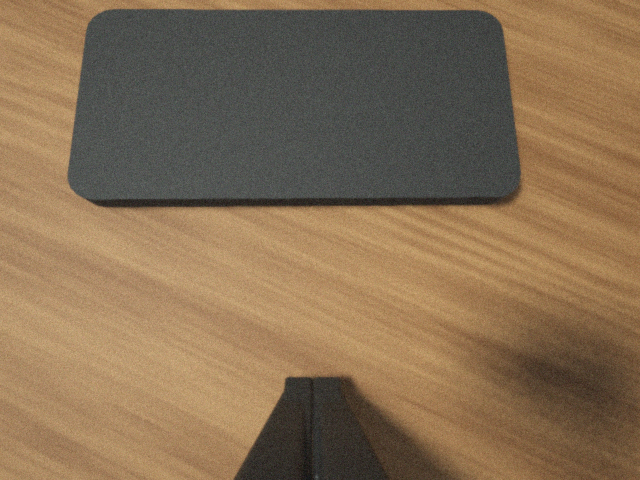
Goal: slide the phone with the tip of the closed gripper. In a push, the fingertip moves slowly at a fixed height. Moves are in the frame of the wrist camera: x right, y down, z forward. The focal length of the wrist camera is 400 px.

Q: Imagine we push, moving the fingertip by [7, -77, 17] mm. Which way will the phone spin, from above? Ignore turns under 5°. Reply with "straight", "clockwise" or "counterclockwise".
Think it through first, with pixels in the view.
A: The push goes from [313, 389] to [334, 134].
In the view, it goes mostly up.
The center of mass is at [297, 105].
The push's line passes right of the center of mass.
Pushing up, right of the center of mass, turns it counterclockwise.
Answer: counterclockwise
